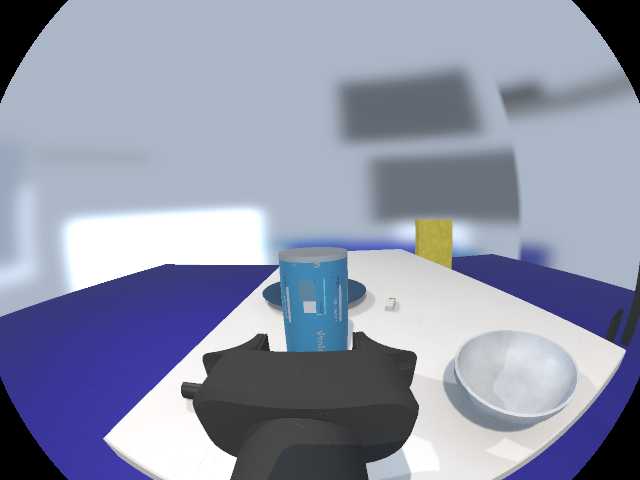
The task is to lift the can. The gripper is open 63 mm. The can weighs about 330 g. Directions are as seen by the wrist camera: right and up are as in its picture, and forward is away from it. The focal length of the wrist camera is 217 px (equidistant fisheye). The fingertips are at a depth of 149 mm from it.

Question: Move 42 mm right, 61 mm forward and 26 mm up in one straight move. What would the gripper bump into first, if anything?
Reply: The can
